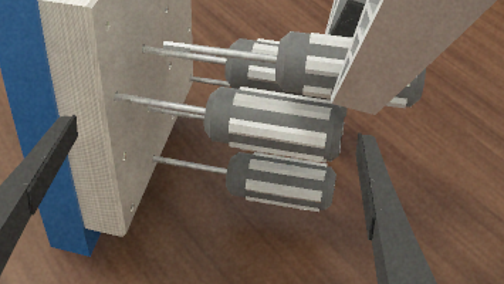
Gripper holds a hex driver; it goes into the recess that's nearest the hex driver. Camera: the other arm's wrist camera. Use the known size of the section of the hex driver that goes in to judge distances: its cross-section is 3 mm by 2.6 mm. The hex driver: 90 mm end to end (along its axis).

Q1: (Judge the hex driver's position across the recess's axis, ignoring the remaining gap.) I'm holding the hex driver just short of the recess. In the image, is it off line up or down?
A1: down
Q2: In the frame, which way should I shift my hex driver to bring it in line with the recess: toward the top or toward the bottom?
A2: top
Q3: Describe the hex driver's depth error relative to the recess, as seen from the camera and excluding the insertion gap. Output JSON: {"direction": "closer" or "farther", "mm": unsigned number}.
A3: {"direction": "farther", "mm": 2.7}
